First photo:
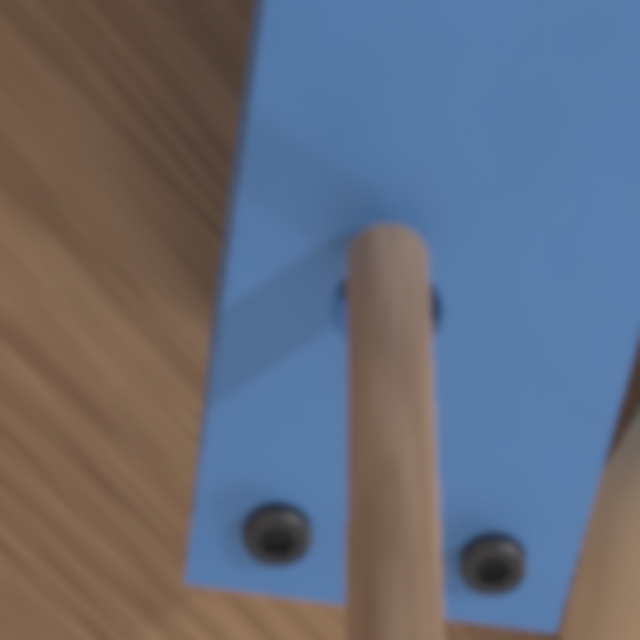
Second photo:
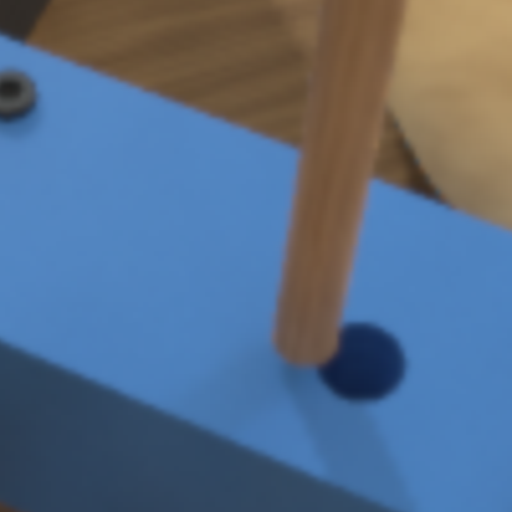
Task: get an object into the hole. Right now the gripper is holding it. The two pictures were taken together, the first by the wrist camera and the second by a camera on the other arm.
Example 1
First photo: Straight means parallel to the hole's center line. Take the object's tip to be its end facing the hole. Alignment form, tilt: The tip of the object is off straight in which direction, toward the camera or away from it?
The tip is off straight by 2° toward the camera.
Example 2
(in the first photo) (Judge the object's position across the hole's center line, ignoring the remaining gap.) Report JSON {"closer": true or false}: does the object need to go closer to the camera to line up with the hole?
{"closer": false}
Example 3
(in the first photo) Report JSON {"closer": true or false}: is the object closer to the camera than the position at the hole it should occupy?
{"closer": true}
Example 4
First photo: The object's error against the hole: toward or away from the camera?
Toward
